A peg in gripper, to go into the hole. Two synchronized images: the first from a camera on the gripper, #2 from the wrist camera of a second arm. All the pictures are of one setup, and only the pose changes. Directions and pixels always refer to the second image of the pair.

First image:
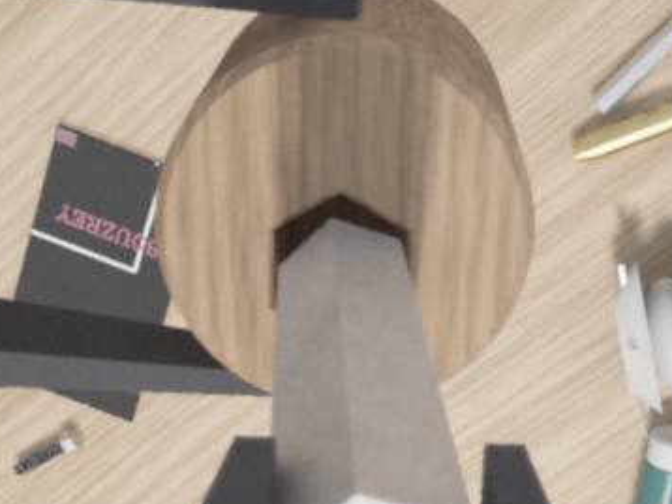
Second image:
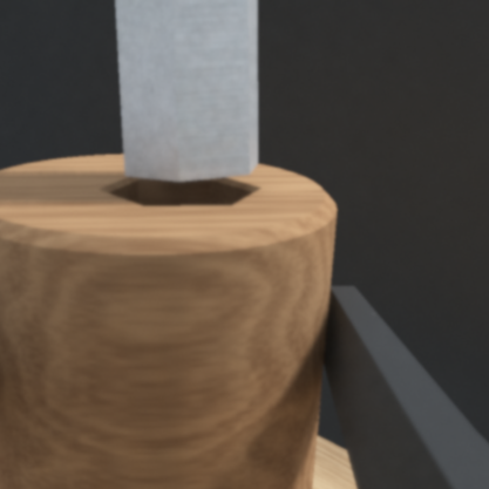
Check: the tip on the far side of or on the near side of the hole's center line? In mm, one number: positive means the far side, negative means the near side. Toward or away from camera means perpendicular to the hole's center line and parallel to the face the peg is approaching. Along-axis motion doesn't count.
1

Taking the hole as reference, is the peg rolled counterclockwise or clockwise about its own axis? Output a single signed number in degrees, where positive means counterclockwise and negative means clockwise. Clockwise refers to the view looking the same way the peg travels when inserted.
13

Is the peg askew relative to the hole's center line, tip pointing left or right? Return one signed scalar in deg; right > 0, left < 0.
3

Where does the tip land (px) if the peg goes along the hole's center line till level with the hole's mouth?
[192, 186]

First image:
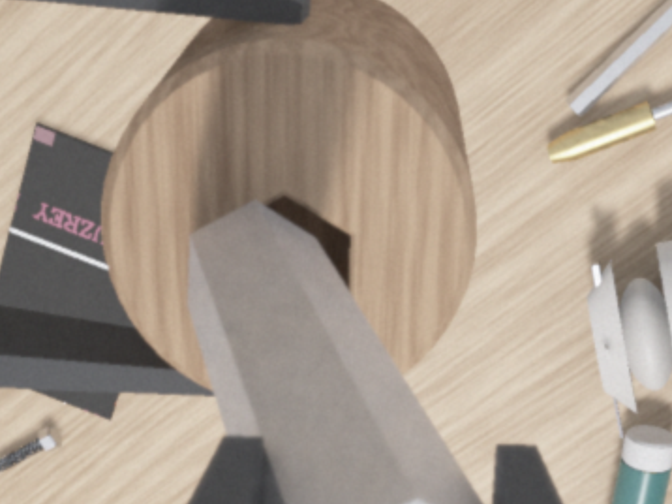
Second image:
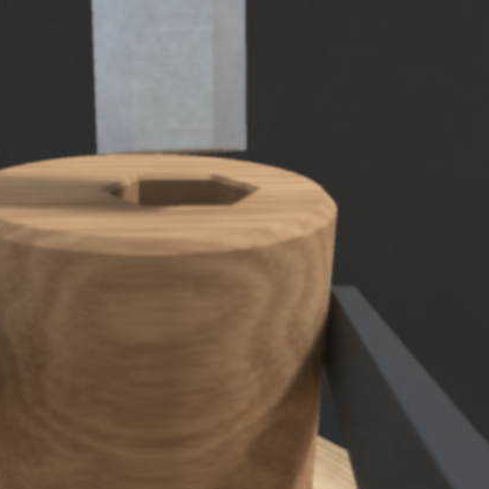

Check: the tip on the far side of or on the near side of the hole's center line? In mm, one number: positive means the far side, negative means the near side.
-4

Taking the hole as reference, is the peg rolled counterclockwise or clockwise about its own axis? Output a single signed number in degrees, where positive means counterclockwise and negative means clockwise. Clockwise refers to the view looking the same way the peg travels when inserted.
-3

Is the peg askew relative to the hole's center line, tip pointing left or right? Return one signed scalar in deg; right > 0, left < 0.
2

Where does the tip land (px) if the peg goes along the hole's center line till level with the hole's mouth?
[171, 195]

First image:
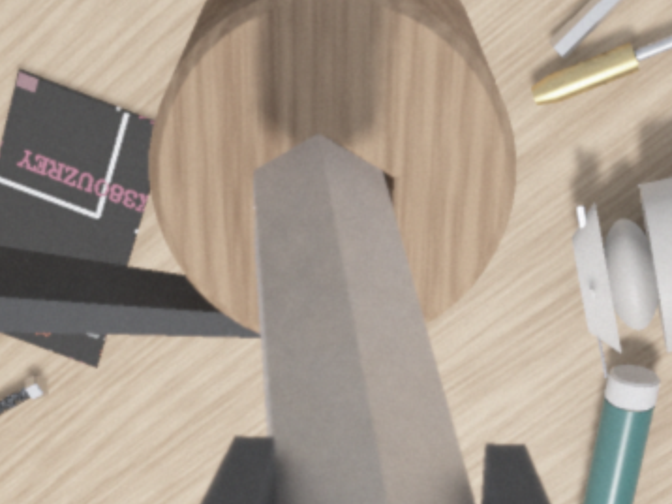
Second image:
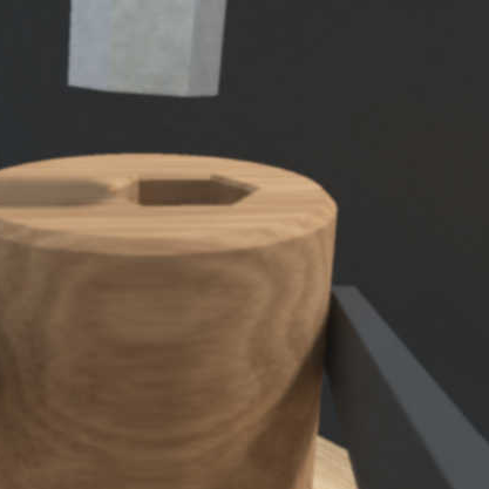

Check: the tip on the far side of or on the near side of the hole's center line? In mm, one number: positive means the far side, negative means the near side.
-2

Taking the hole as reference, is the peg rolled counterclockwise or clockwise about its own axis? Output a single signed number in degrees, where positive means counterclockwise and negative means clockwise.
0

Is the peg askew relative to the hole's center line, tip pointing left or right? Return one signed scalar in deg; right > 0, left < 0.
-4

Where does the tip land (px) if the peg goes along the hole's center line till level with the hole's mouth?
[142, 191]

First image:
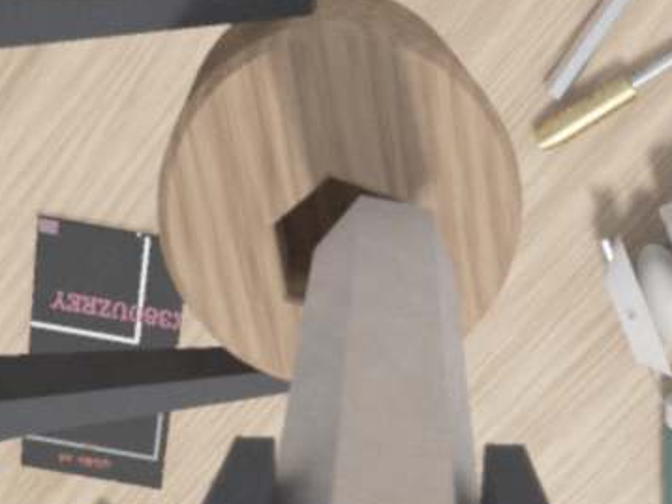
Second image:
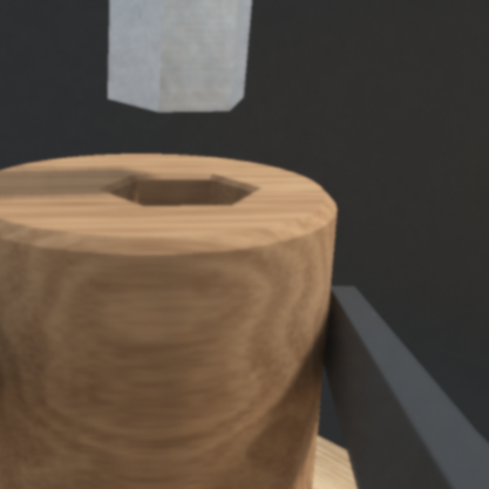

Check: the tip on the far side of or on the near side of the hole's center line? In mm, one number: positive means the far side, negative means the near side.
5

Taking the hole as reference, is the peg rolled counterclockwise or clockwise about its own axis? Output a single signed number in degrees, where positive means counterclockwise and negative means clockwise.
10

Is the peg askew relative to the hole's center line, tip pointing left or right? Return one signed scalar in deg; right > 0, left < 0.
-2

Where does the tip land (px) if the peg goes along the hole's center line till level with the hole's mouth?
[175, 179]

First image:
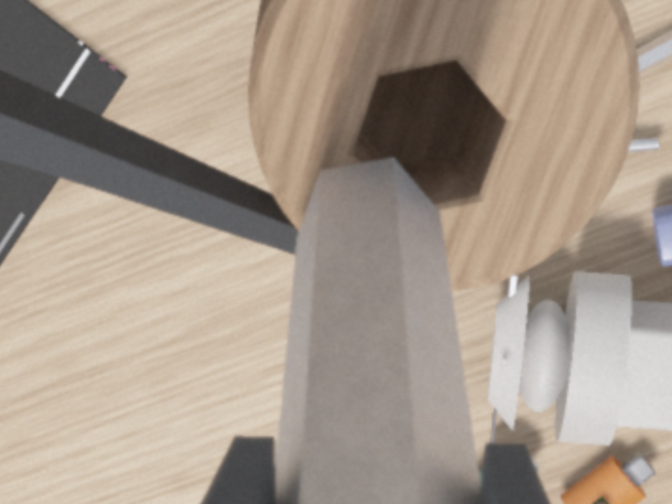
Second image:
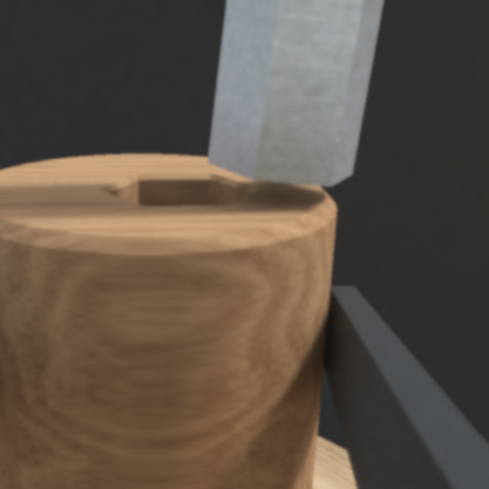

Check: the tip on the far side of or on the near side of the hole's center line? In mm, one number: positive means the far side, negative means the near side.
-2

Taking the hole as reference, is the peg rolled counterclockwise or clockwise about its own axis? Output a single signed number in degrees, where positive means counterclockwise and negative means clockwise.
-1

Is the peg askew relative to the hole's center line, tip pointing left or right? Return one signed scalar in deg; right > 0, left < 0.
-5

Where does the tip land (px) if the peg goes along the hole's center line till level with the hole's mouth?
[278, 195]
